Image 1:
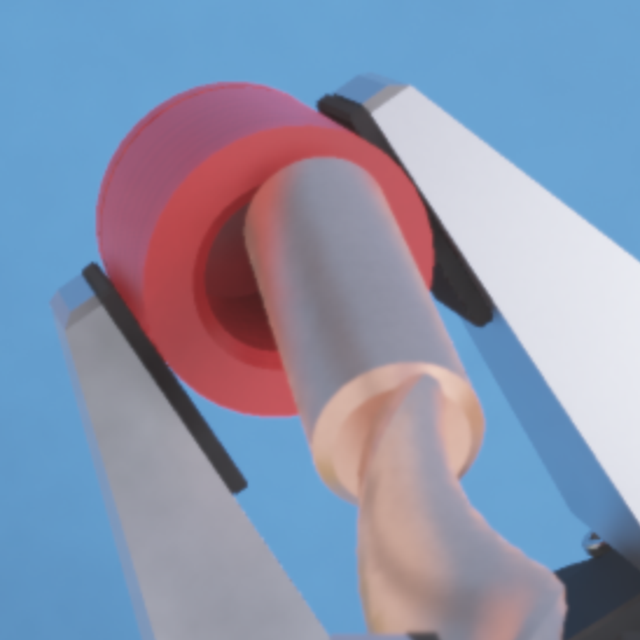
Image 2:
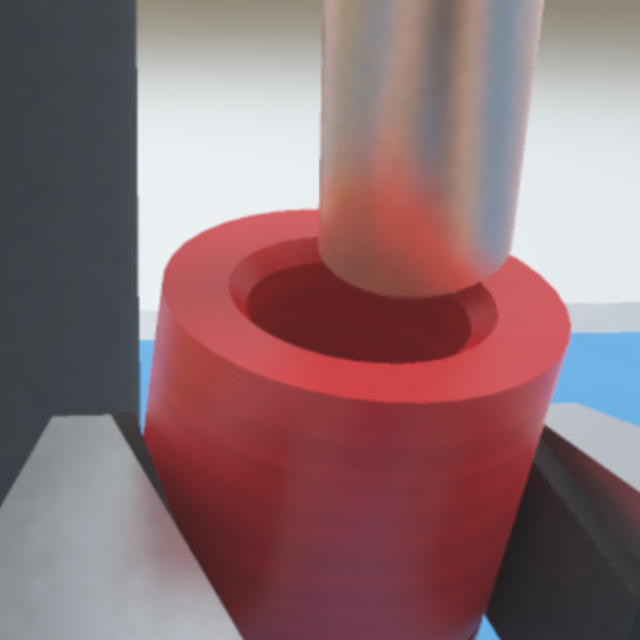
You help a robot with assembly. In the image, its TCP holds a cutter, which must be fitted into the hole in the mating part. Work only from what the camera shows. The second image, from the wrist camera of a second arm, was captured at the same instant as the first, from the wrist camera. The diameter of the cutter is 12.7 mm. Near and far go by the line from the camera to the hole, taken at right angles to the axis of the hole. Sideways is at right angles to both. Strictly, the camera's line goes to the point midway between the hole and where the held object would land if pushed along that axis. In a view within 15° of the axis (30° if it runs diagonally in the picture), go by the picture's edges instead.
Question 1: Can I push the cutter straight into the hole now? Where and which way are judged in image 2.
No. Tilt the cutter's rear end 7° right and 11° away from the camera, pivoting on its leading end. Move the cutter 3 mm left and 5 mm toward the camera. Then push it straight in.
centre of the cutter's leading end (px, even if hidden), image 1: (313, 218)
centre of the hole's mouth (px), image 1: (288, 275)
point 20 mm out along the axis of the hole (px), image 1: (348, 331)
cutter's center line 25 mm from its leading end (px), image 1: (364, 350)
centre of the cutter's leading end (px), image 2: (412, 253)
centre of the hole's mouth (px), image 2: (360, 296)
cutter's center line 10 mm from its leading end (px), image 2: (421, 131)
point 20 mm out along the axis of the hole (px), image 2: (422, 7)
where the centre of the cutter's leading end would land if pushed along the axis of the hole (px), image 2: (408, 269)
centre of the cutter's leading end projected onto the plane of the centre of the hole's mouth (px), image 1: (309, 215)
